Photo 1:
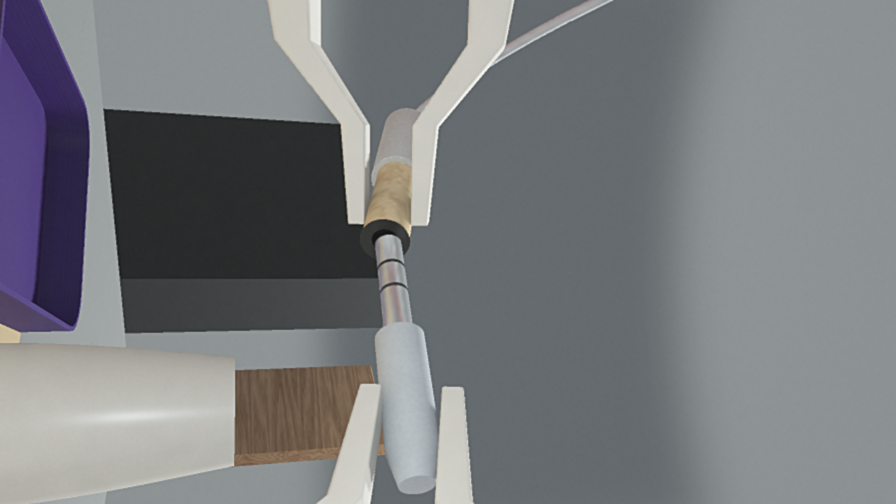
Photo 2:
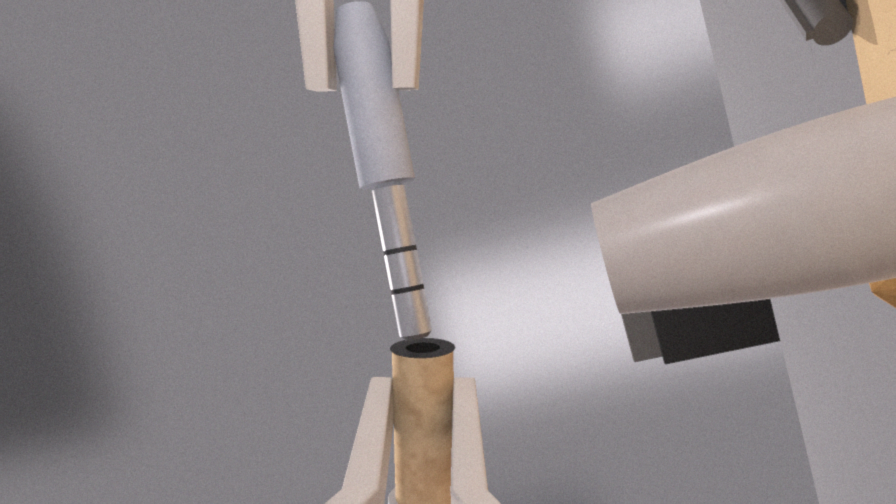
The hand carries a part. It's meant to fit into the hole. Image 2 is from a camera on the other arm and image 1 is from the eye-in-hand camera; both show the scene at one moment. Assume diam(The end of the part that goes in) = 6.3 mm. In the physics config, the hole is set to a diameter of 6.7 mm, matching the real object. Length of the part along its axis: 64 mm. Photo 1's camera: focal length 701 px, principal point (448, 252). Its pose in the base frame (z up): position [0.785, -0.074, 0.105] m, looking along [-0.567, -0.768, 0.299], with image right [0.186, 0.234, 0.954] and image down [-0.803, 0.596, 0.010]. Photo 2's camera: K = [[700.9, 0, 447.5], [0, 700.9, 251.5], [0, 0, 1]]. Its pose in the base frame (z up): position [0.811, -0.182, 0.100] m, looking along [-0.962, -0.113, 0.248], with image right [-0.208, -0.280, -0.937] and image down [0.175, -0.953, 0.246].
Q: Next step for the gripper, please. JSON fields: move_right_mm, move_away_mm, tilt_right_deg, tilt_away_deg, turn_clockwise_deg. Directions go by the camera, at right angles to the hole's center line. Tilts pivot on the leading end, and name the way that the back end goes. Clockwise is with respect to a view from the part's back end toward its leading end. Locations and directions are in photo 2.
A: {"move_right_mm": 1.1, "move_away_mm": 1.1, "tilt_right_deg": 10, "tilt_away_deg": -11, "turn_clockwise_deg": 0}
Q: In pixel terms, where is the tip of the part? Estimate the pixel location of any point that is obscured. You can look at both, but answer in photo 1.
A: (387, 241)
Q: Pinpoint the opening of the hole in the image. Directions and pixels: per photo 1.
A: (385, 240)
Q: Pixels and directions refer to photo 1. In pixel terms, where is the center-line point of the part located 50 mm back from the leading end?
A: (409, 418)
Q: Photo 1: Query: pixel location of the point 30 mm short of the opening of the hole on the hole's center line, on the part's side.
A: (369, 318)
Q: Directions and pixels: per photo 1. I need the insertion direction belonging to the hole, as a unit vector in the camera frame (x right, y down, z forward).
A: [0.04, -0.57, 0.82]
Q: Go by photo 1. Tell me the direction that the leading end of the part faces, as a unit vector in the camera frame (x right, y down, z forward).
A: [-0.14, -0.70, 0.70]
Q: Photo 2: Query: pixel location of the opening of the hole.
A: (422, 347)
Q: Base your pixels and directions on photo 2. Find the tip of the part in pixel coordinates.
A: (416, 338)
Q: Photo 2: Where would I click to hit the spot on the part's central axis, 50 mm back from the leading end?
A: (367, 80)
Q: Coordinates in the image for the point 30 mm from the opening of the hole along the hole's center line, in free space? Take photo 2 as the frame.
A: (420, 192)
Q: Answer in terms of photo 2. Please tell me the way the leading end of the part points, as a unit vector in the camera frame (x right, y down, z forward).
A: [0.19, 0.98, -0.01]
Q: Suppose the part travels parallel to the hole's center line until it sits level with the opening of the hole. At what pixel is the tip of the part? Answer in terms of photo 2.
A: (417, 349)
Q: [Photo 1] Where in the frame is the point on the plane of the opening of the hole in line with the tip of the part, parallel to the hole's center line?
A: (388, 236)
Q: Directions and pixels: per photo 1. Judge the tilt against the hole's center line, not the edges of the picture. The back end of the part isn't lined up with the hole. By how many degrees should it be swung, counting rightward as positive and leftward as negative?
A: -12.4°
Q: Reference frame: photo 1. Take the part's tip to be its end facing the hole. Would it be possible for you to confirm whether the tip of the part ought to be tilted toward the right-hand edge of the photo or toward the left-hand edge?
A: It ought to be tilted toward the right-hand edge.
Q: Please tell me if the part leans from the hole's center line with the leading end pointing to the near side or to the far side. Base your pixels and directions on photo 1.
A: near side
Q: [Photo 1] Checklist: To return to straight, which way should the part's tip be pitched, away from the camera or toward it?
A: The tip should be pitched 7.9° away from the camera.
